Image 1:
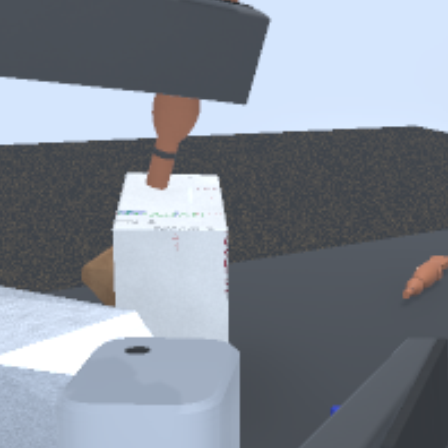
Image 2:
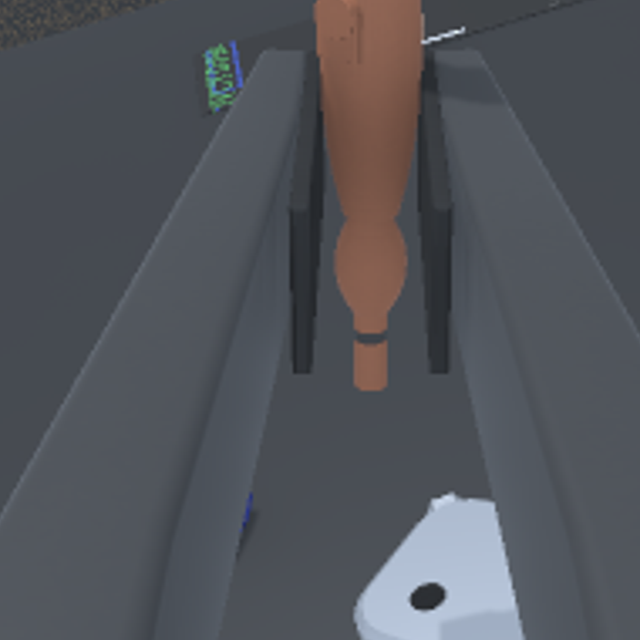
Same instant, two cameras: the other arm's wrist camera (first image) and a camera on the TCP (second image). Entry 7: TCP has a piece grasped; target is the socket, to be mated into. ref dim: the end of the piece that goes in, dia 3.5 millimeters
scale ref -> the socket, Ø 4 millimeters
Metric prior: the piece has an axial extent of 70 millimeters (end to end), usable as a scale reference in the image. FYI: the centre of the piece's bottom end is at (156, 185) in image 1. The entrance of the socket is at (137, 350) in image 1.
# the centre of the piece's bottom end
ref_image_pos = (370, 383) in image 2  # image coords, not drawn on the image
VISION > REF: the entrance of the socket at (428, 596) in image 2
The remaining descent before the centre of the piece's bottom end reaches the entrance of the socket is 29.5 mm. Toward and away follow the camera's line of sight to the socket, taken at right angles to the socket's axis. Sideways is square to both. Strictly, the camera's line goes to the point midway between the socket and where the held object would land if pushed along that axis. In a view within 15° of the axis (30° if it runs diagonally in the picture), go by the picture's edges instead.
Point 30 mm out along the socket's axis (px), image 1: (132, 182)
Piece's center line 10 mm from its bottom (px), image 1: (170, 131)
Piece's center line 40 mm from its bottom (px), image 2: (370, 16)
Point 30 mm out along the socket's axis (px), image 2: (362, 404)
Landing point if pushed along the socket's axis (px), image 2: (433, 572)
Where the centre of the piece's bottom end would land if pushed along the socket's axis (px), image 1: (160, 348)
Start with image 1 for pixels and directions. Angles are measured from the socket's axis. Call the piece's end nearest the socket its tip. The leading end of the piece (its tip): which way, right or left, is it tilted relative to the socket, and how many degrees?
Left, 14°
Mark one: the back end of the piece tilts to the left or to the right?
right
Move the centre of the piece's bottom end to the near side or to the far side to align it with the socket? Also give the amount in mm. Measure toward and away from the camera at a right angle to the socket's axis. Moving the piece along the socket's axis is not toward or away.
Near side, 1 mm
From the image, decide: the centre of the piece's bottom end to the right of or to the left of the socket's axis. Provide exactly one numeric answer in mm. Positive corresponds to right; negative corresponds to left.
+4
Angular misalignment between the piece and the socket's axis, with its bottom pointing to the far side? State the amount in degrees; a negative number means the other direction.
+10
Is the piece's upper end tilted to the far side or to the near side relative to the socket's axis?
Near side
